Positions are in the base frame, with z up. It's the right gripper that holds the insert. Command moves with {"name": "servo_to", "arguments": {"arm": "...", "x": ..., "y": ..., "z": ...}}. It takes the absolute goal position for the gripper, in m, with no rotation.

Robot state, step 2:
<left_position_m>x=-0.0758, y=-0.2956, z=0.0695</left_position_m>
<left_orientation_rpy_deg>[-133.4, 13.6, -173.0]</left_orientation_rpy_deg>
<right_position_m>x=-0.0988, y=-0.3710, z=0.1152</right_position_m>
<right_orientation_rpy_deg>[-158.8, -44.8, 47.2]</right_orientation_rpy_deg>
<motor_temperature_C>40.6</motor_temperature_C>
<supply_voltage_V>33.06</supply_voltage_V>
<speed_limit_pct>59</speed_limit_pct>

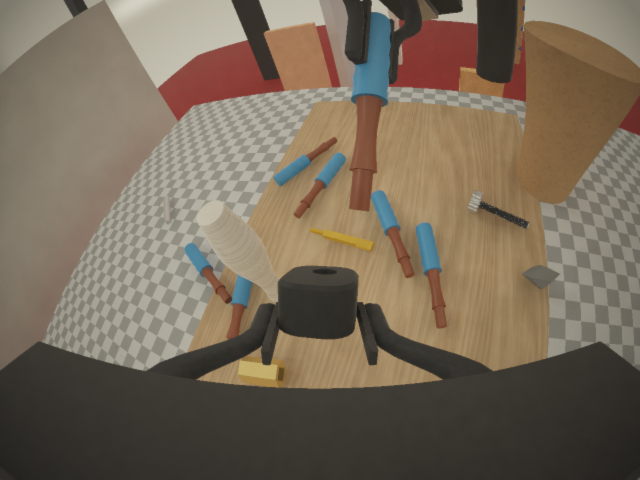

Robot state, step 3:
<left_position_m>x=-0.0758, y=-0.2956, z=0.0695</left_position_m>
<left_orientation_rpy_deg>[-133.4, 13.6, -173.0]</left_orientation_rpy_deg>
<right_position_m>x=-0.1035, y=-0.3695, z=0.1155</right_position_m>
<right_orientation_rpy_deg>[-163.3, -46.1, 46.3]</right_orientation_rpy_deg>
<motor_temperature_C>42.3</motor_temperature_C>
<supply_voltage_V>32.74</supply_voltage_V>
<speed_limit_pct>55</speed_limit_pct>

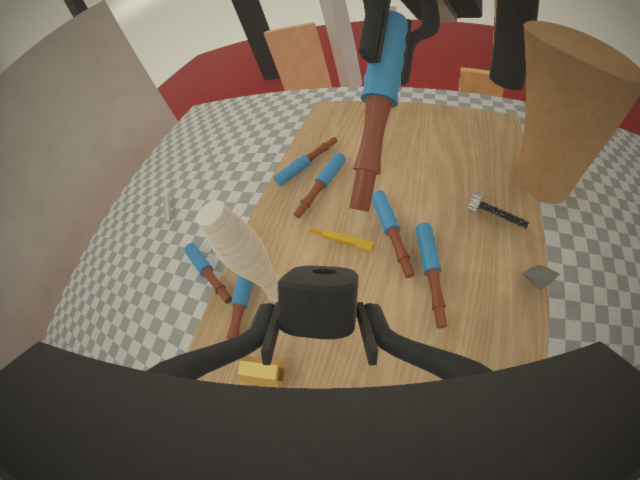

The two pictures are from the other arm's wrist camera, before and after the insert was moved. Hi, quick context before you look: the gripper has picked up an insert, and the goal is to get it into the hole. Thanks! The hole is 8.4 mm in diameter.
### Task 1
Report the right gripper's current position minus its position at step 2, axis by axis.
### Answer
x=-0.0047, y=0.0015, z=0.0003
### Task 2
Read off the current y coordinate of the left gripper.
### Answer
-0.2956 m
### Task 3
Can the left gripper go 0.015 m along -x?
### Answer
{"name": "servo_to", "arguments": {"arm": "left", "x": -0.0908, "y": -0.2956, "z": 0.0695}}
